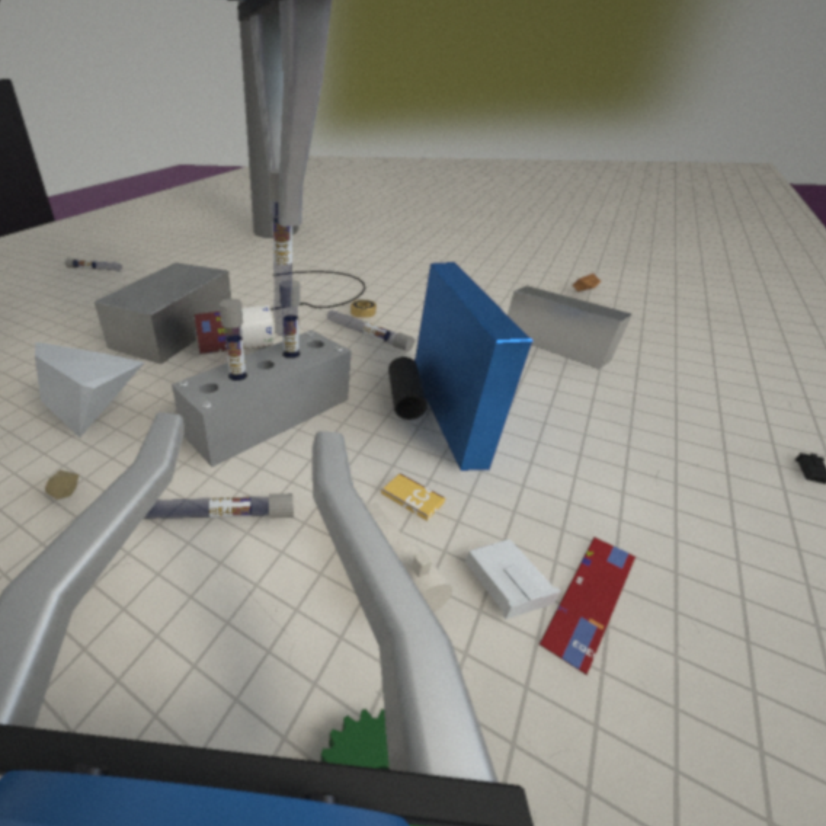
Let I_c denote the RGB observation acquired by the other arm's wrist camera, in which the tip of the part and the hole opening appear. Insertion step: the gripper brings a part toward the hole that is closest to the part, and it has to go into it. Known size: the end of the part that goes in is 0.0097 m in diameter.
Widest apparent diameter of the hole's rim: 18 px
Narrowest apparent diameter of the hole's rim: 9 px
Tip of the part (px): [283, 332]
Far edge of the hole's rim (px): [265, 360]
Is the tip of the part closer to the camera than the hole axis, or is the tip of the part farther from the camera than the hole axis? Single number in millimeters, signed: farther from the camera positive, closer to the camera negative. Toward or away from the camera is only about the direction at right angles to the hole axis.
-6.5
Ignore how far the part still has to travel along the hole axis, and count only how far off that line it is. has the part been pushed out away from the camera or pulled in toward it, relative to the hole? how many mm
pulled in toward the camera, 6.5 mm
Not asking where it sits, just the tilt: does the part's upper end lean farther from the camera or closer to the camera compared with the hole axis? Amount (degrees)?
Closer, 1.2°
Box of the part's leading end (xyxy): [275, 329, 290, 336]
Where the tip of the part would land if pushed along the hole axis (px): [284, 369]
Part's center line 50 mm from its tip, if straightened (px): [280, 243]
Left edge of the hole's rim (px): [256, 365]
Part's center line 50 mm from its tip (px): [282, 244]
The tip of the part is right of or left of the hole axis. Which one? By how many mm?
Right, 11.4 mm
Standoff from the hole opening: 24.2 mm
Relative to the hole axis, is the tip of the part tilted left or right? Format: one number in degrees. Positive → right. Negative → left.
-1.4
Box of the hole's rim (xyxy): [256, 359, 274, 369]
